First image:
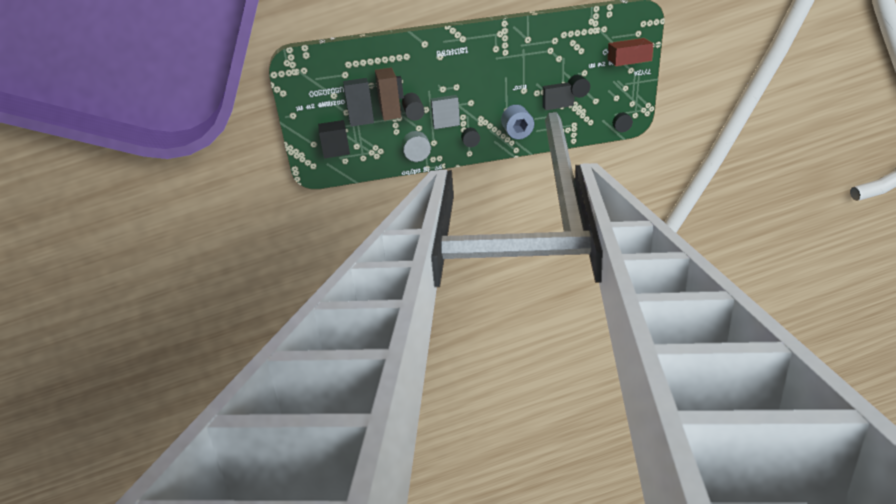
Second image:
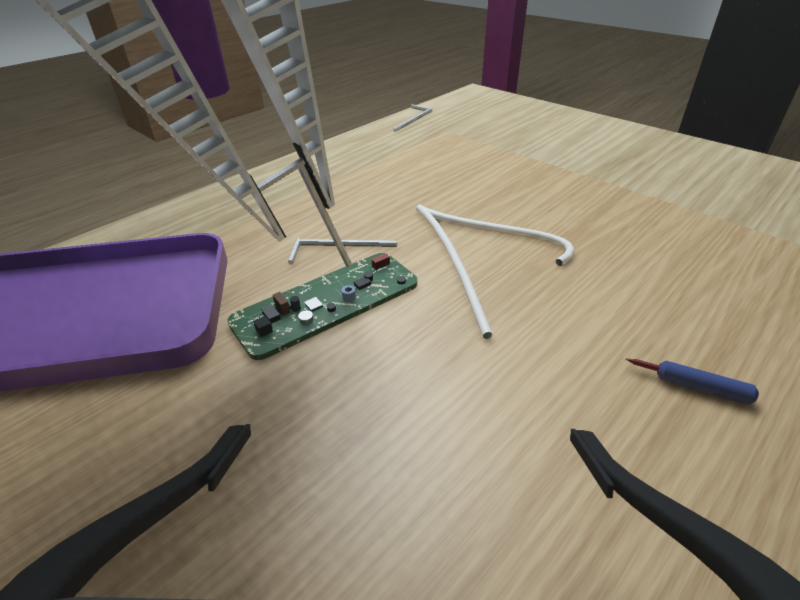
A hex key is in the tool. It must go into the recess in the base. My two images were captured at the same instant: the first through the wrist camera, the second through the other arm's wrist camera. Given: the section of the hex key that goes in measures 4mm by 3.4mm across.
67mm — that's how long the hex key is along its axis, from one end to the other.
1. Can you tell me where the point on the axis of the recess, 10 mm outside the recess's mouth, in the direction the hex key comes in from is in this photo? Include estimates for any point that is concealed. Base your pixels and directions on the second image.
(346, 274)
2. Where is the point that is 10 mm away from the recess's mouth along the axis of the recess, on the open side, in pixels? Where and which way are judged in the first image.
(532, 140)
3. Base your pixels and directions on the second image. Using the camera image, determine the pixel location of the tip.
(349, 264)
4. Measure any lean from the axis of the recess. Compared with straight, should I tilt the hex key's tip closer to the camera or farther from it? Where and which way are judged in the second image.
Closer to the camera.
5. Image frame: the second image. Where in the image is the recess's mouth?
(348, 289)
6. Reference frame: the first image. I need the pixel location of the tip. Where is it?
(552, 119)
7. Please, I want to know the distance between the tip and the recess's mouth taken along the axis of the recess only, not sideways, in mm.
11.3
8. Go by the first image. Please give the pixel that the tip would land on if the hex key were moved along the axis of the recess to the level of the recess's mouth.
(538, 103)
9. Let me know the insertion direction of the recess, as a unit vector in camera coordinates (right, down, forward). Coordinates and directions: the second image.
[0.02, 0.77, 0.64]
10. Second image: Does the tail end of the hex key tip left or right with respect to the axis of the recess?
left
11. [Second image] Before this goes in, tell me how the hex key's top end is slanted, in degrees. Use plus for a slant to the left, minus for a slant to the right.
+16°
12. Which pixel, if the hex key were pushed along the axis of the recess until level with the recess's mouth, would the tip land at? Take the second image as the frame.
(350, 281)
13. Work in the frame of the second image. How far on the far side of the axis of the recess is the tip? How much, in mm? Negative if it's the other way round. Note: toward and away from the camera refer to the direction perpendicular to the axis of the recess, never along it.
7.3
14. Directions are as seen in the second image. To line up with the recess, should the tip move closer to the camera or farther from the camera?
closer
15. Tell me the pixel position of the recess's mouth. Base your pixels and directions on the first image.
(520, 125)
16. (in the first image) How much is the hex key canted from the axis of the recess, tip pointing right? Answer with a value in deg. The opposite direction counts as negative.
16
